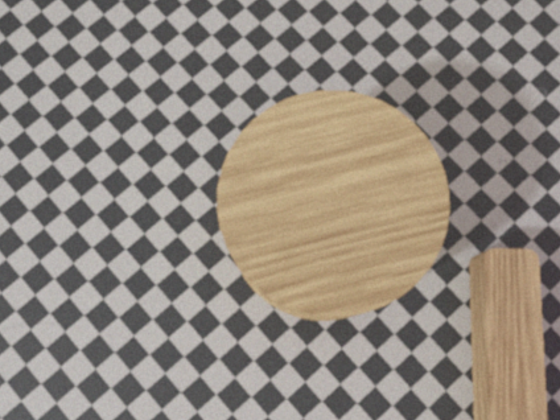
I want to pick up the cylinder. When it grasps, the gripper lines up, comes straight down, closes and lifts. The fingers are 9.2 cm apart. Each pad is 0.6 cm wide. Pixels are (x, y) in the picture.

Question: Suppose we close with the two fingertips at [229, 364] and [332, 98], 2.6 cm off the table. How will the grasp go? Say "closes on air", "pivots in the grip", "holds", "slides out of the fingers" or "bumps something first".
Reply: holds
